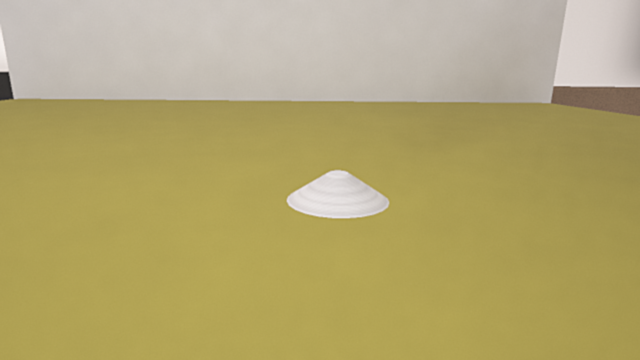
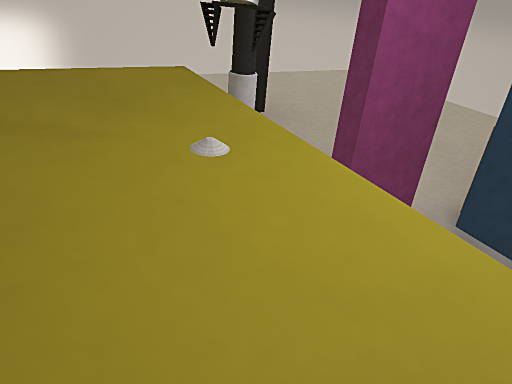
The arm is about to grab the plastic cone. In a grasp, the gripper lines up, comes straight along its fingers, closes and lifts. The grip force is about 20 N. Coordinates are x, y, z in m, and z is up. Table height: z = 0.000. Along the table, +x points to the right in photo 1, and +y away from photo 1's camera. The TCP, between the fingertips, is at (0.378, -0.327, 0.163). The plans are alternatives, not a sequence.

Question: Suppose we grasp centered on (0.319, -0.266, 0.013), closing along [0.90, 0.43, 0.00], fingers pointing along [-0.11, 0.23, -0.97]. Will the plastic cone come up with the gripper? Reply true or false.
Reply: false

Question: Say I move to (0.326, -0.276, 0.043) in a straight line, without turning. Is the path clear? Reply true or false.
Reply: true

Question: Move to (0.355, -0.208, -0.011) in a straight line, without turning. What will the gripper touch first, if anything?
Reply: The plastic cone

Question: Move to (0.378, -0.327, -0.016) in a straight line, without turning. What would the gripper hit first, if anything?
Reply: The table
